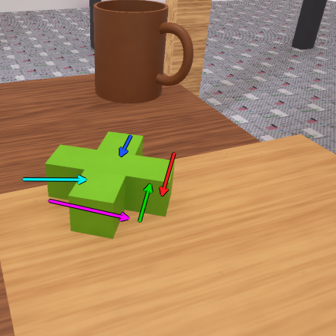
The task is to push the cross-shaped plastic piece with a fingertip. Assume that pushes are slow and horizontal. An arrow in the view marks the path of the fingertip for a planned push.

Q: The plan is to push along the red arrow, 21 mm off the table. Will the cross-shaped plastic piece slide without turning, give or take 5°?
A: No
